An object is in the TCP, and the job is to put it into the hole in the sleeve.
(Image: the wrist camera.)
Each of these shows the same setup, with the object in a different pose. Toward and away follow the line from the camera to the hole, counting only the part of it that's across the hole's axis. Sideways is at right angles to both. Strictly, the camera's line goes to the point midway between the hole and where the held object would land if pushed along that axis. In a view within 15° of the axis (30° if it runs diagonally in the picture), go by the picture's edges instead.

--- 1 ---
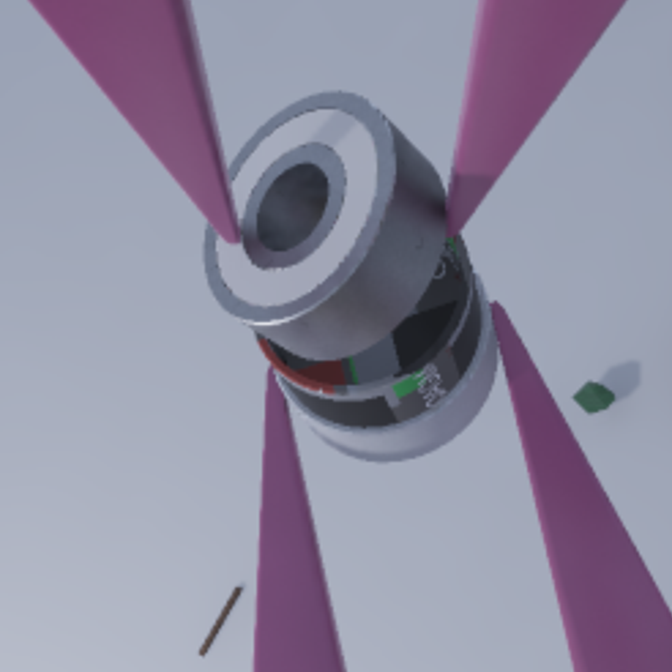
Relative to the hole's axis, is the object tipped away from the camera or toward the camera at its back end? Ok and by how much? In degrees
8.2° away
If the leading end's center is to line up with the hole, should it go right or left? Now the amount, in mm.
1.4 mm left
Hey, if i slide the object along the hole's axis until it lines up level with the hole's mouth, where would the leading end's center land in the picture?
[370, 299]

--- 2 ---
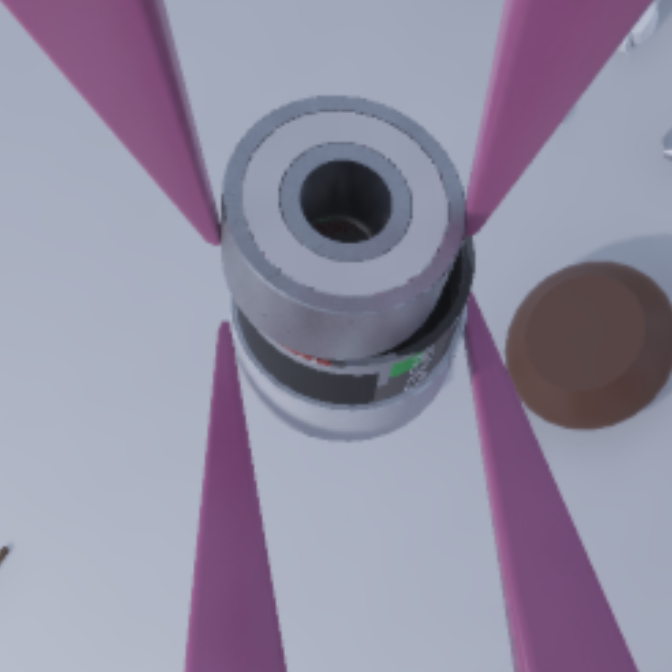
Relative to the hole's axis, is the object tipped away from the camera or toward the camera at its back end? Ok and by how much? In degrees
2.1° away
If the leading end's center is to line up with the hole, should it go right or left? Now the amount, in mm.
3.2 mm right
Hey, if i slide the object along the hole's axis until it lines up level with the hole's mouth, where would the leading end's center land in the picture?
[333, 261]

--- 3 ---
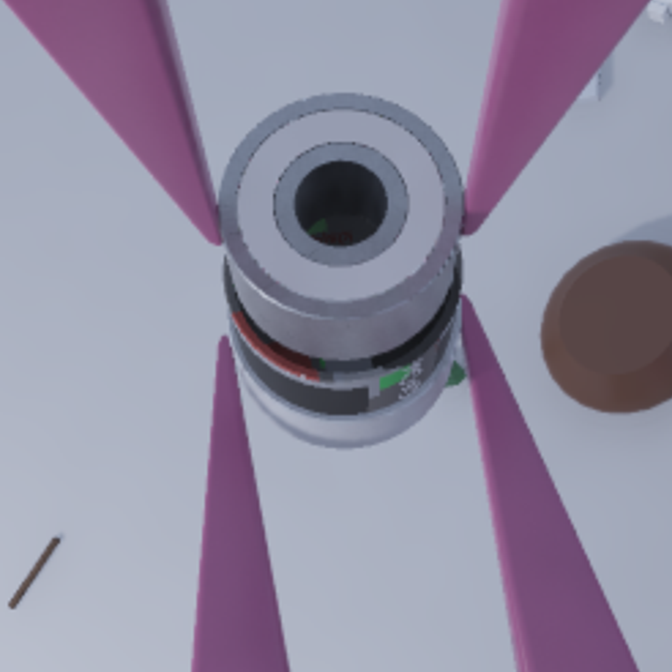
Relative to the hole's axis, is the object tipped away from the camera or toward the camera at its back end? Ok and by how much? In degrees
0.0°
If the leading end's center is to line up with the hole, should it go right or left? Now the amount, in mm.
0.0 mm
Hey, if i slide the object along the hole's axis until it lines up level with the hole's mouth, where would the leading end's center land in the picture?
[342, 268]

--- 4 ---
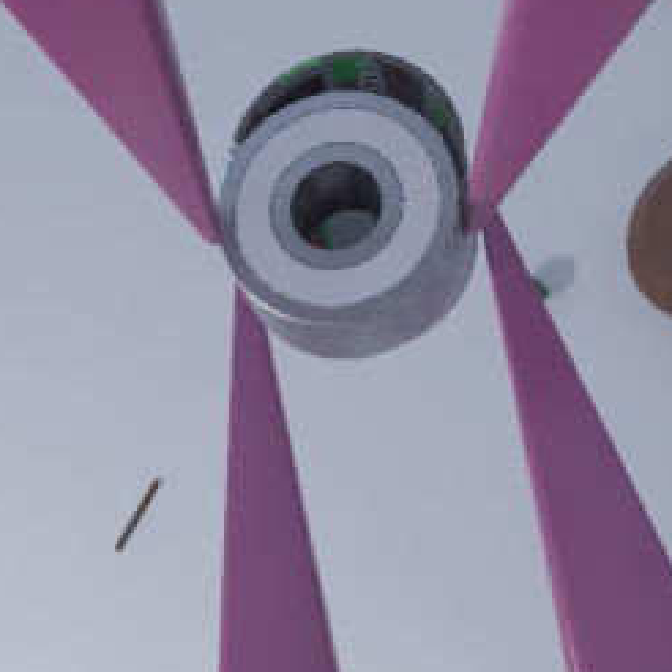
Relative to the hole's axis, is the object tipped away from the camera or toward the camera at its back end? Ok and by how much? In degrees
0.0°
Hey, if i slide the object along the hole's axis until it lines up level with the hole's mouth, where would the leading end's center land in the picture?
[351, 256]
